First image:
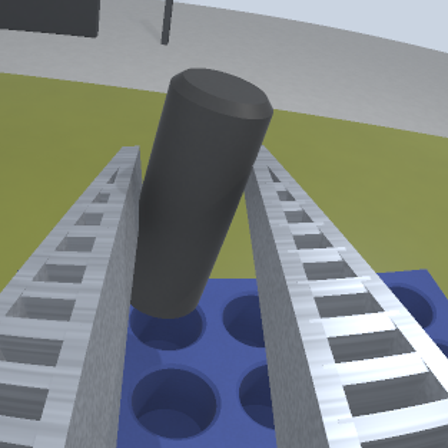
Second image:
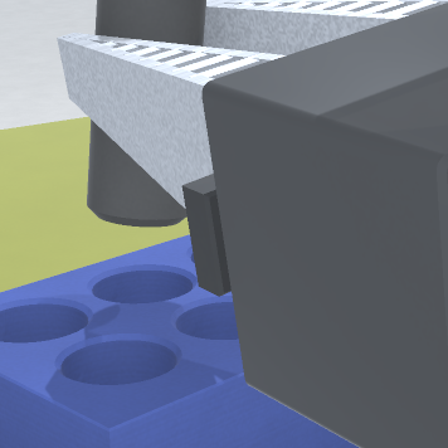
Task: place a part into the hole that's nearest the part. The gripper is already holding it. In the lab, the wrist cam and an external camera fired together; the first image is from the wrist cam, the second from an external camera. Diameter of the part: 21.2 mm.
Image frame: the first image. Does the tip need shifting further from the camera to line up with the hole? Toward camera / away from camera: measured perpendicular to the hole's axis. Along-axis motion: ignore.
yes

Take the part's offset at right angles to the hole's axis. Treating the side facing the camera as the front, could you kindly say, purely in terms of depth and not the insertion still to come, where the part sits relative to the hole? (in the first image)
In front of it

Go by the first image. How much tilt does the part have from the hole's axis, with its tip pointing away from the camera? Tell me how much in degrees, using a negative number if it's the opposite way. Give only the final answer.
-1
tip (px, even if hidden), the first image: (158, 292)
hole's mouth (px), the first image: (166, 319)
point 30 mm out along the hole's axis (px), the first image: (177, 241)
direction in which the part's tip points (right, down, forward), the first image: [-0.27, 0.87, 0.42]
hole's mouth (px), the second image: (142, 283)
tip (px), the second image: (138, 217)
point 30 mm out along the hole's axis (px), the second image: (134, 148)
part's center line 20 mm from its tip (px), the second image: (144, 120)
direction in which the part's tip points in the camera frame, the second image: [-0.11, 0.96, 0.27]
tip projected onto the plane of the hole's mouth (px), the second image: (143, 294)
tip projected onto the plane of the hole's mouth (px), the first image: (153, 333)
